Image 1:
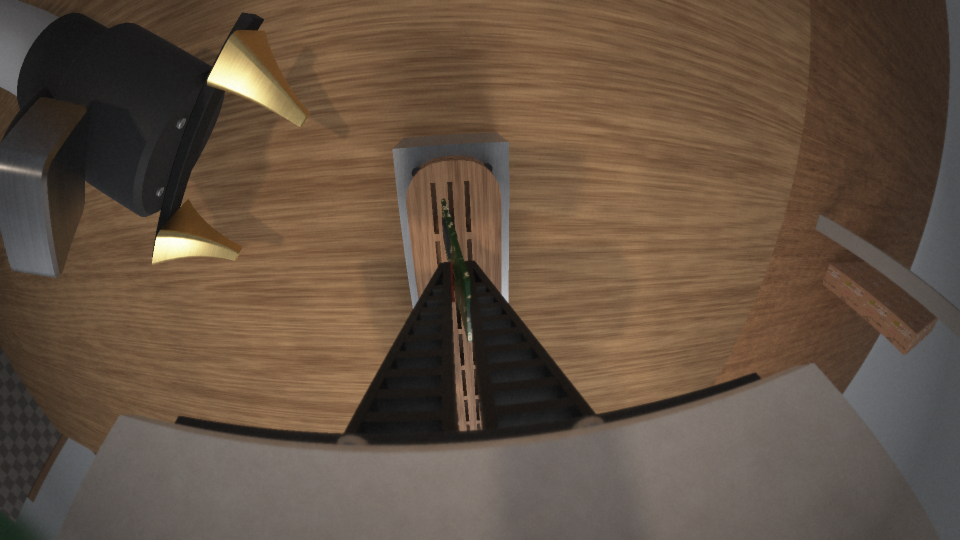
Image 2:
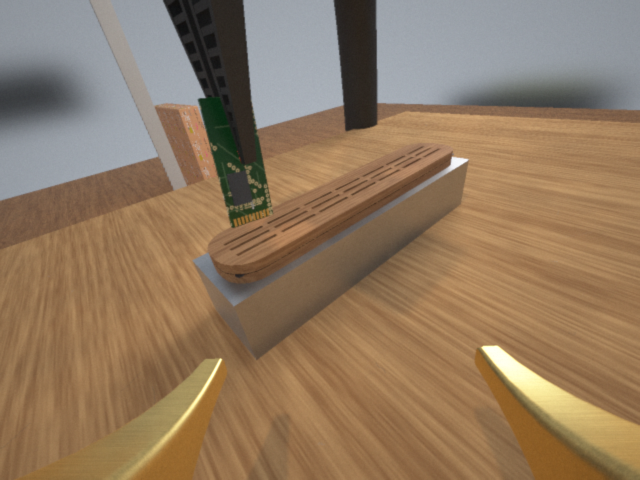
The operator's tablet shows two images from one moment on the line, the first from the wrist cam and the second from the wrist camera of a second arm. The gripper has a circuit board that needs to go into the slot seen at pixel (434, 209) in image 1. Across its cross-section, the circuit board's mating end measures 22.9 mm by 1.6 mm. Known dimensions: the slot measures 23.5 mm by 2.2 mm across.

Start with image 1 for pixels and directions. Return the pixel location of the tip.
[444, 224]
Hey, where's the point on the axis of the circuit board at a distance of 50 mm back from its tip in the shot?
[465, 302]
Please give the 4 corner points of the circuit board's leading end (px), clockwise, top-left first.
[440, 198], [444, 198], [448, 247], [444, 248]
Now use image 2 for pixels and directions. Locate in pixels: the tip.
[253, 220]
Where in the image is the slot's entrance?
[257, 244]
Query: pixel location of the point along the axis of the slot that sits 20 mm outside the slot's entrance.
[246, 209]
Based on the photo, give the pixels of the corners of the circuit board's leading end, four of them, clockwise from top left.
[231, 227], [271, 214], [273, 214], [232, 228]
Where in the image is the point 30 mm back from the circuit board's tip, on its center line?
[239, 158]
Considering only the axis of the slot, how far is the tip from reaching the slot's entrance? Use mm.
11 mm
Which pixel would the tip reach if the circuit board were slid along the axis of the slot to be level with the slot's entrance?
[258, 239]
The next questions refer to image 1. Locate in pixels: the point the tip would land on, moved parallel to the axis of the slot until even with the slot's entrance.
[444, 215]
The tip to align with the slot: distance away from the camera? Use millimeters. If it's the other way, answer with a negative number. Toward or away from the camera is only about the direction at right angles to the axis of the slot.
-3
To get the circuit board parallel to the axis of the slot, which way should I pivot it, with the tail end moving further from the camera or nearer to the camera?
Nearer
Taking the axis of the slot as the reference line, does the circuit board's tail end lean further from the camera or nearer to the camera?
Further
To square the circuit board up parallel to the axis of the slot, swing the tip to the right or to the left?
Right
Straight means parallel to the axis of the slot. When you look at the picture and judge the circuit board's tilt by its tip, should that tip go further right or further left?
The tip should go further right.
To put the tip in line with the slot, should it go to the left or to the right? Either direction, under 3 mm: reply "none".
Left
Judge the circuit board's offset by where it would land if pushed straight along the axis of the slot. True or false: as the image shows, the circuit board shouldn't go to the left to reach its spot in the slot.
False
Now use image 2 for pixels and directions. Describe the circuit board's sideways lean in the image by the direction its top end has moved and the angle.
Right, 3°
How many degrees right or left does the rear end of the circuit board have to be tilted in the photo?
3° left.
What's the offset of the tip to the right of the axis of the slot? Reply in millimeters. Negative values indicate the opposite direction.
1
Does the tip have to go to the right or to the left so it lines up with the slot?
Left
